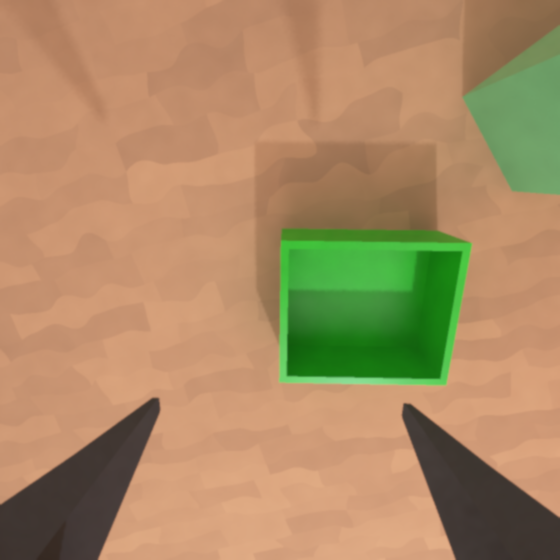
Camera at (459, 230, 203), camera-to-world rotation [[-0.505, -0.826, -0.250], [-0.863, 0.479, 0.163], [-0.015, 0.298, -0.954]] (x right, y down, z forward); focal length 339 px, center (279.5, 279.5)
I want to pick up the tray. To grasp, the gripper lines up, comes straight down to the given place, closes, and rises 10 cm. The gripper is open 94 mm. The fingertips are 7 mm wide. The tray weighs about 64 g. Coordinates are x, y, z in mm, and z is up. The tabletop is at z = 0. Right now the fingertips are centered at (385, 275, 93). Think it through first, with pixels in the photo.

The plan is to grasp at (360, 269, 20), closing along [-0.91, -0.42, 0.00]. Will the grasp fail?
Open fingertips: (247, 312) and (371, 392)
Their height above the table: 20 mm
Way in: clear.
The fingers overlap it by 19 mm from their tips.
They meet a corner or a slope.
That's too steep for friction to hold.
Answer: Yes
